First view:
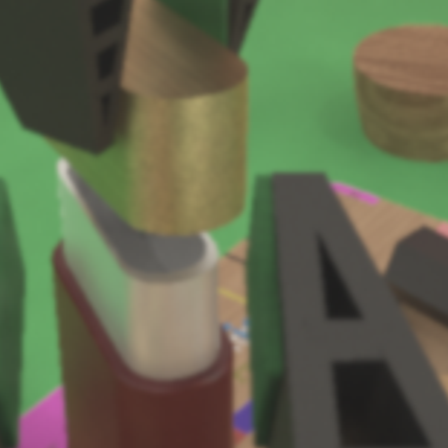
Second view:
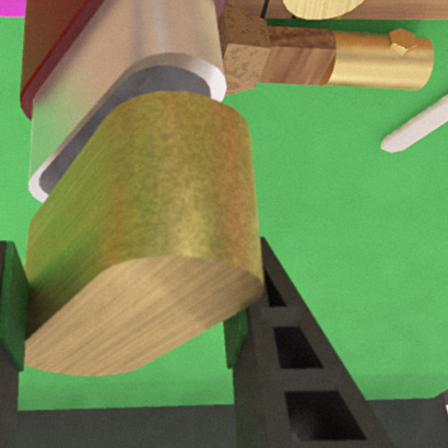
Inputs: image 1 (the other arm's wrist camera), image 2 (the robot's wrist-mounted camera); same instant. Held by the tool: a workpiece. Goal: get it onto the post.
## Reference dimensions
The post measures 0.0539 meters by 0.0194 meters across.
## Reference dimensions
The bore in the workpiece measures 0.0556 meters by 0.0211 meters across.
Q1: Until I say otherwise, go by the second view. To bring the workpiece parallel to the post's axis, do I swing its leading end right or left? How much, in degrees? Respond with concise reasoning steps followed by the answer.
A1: Leading end at [126, 189]
20 mm back along its center line: [123, 291]
If it were straight, that would be at [130, 290]
The difference has a component of 6.5 px left
At about 5.98 px/mm, that's 6.5 / 5.98 = 1.1 mm
Its tail end leans asin(1.1 / 20) = 3° that way, so its leading end points right
Answer: Left, 3°

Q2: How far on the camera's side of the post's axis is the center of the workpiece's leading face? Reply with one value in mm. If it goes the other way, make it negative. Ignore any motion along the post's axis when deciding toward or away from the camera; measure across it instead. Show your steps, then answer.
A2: The second view: leading end at [126, 189], post at [117, 144]
The first view: leading end at [135, 162], post at [133, 206]
Let g be the gap along the axis, d the offset away from the second view's camera, and s the offset to the right in the second view
s ≈ 1.4 mm
In the second view it looks 8.2 mm out along the axis: 0.81 g + 0.59 d = 8.2
In the first view it looks 0.9 mm across the axis (right is positive): -0.79 d - 0.62 s = 0.9
Solving: g = 11.8 mm, d = -2.2 mm
Answer: 2.2

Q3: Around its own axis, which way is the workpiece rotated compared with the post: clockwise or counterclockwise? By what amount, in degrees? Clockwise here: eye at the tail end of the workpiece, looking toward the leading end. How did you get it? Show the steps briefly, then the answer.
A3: Across its leading end, its midline runs from [64, 172] to [183, 205]
Matched to the post, that would run from [67, 169] to [179, 208]
So it's rolled about 6° counterclockwise
Answer: Counterclockwise, 6°

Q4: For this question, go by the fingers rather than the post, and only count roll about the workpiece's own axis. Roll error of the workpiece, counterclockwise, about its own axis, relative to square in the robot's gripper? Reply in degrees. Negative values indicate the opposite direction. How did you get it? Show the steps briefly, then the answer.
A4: Across its leading end, its midline runs from [64, 172] to [183, 205]
Square in the fingers, that would run from [60, 188] to [192, 190]
So it's rolled about 27° clockwise
Answer: -27

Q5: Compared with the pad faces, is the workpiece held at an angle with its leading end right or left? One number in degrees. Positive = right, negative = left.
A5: 2

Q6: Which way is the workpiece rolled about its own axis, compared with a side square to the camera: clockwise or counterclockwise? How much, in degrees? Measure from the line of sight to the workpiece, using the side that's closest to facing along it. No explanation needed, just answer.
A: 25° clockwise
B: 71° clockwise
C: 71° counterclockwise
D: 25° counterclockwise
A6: A

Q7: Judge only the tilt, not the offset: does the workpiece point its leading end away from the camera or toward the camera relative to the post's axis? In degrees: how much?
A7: Toward, 1°
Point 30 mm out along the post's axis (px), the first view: [127, 73]
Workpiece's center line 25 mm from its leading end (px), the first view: [133, 43]
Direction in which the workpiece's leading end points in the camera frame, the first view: [0.01, 0.89, 0.45]
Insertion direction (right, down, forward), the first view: [0.03, 0.87, 0.50]
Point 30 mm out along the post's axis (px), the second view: [121, 286]
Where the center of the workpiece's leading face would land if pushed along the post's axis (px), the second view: [124, 137]
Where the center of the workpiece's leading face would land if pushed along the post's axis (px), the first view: [138, 213]

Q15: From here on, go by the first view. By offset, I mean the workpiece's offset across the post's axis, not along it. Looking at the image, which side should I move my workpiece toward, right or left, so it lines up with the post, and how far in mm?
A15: Left, 0.9 mm

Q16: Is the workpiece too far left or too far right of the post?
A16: right

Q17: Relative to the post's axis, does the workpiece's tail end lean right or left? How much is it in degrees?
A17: Right, 1°
